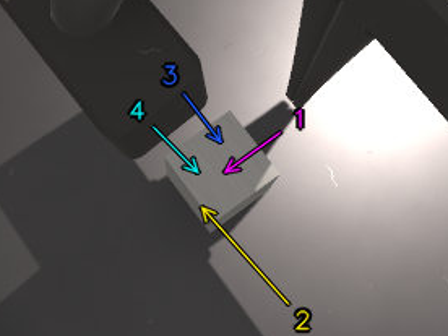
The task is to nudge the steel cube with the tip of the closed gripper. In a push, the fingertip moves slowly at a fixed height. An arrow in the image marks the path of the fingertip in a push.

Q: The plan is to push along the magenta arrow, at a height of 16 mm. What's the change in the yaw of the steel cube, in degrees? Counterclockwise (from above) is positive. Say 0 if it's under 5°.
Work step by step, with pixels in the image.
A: The push goes from (280, 132) to (225, 171).
In the image, it goes mostly left.
The center of mass is at (219, 174).
The push's line passes through the center of mass.
Pushing left, through the center of mass, slides it with almost no turn.
Answer: 0
